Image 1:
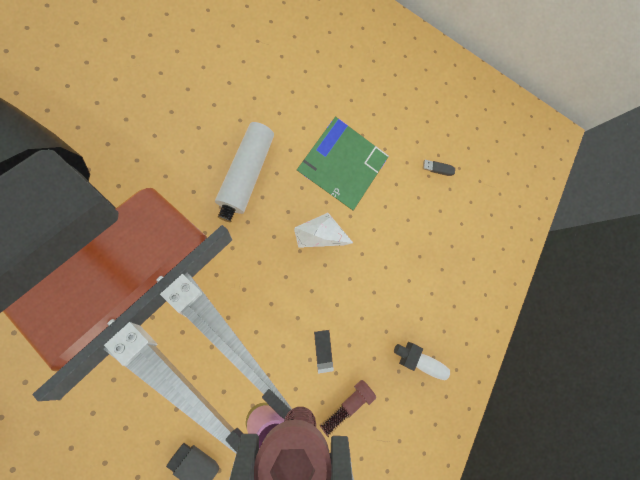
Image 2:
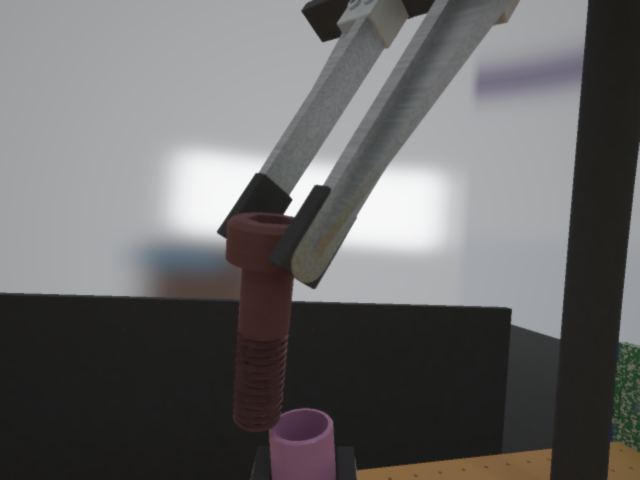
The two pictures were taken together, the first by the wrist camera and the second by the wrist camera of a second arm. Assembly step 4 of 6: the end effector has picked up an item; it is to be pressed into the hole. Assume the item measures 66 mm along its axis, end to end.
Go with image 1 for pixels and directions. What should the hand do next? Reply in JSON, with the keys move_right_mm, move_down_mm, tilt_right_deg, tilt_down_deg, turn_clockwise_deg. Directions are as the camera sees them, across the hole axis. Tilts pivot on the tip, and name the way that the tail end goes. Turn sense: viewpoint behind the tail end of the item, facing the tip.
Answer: {"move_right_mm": -12.2, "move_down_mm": 8.7, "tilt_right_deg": 15, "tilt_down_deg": 1, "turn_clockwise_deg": 0}

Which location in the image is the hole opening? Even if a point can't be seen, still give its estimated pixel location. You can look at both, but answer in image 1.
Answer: (274, 443)

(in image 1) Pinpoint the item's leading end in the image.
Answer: (300, 423)

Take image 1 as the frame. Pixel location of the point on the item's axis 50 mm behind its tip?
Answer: (295, 455)

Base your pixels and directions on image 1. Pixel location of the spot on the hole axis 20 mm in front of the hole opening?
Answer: (281, 456)

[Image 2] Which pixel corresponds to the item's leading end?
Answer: (257, 415)

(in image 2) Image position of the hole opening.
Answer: (301, 424)

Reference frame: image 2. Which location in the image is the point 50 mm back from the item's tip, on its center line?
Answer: (268, 271)

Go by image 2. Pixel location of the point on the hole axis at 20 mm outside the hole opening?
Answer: (297, 362)

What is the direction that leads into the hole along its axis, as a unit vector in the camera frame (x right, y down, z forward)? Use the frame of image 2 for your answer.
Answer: [0.06, 1.00, 0.02]

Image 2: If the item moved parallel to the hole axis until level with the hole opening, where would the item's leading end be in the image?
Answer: (257, 421)

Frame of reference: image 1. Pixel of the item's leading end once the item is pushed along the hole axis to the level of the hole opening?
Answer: (299, 422)
